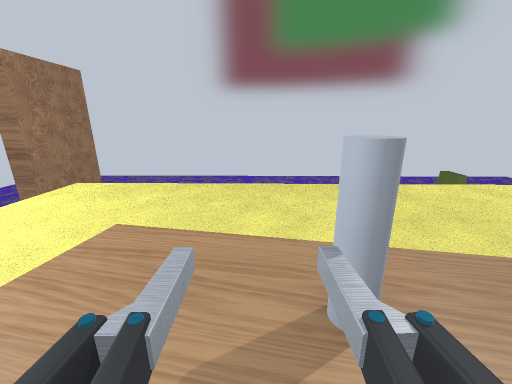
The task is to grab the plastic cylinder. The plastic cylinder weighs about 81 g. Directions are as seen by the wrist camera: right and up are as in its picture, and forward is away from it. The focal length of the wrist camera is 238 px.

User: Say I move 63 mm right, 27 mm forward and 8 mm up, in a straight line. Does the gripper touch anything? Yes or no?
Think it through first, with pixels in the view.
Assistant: Path of the gripper's tip: (255, 258) to (356, 233)
Height above the table: 60 mm to 60 mm
After 22 mm, a finger hits the plastic cylinder at (369, 239).
Answer: Yes

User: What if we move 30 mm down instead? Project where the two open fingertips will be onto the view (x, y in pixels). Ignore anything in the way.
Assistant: (194, 316) and (317, 315)

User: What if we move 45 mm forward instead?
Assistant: (210, 241) and (301, 240)

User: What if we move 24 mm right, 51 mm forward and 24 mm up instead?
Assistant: (245, 206) and (332, 206)
